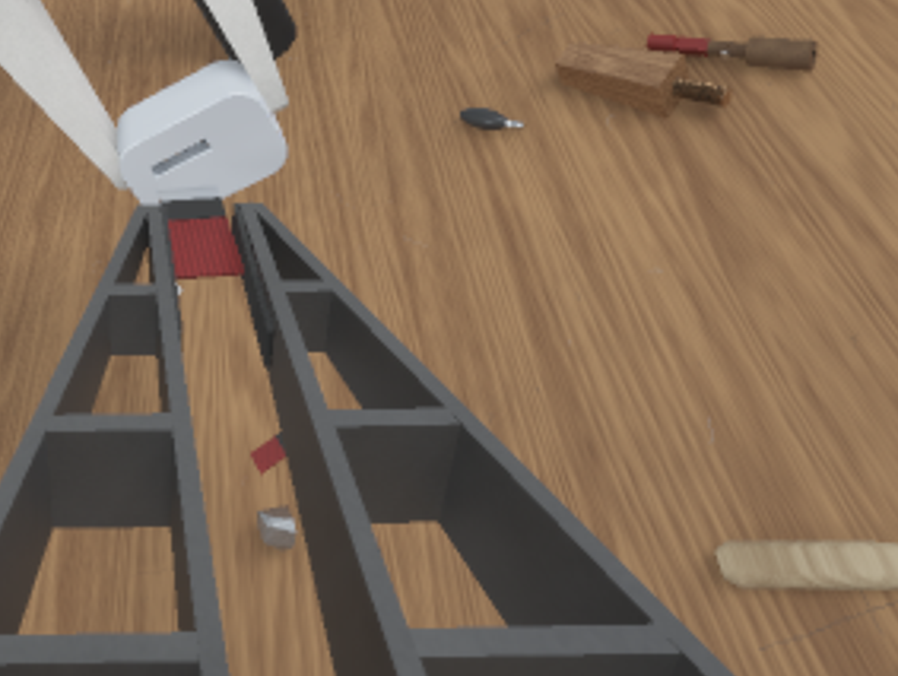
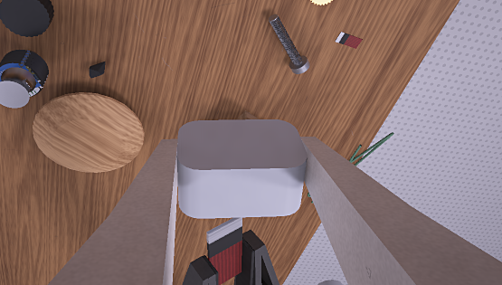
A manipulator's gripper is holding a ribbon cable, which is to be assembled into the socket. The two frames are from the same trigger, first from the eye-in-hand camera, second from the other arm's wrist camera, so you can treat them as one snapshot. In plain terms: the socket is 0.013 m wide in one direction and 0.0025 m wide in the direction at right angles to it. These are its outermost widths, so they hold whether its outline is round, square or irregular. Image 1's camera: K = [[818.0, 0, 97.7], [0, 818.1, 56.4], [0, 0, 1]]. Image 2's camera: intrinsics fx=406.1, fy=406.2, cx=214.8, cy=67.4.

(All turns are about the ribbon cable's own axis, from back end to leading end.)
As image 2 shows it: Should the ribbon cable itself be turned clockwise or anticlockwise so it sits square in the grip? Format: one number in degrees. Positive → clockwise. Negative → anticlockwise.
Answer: -2
